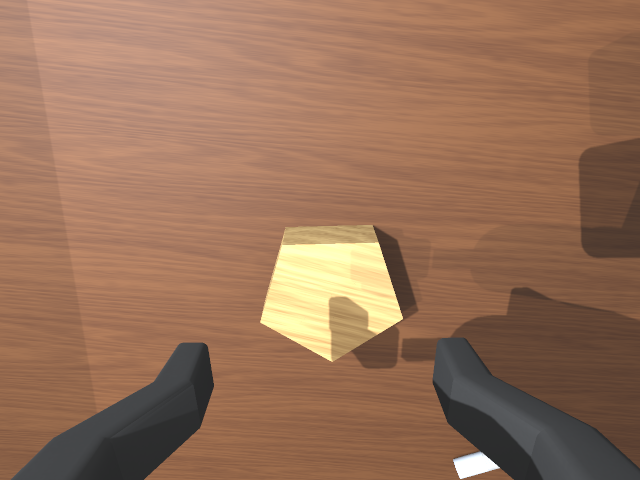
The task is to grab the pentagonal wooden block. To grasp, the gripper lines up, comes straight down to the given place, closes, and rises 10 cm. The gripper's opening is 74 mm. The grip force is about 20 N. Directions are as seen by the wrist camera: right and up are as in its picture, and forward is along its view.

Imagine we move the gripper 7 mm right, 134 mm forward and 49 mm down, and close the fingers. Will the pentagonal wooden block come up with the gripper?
No

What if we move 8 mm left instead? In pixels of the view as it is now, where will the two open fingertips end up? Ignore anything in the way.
(187, 366) and (410, 362)

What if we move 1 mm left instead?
(207, 366) and (430, 362)

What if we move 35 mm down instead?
(211, 472) and (434, 468)

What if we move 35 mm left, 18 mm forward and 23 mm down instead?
(129, 413) and (326, 410)

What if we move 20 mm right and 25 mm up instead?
(272, 290) and (496, 285)

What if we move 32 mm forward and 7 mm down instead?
(232, 359) and (412, 356)

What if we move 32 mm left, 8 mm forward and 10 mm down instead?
(125, 387) and (335, 383)

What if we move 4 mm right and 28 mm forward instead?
(239, 344) and (424, 341)
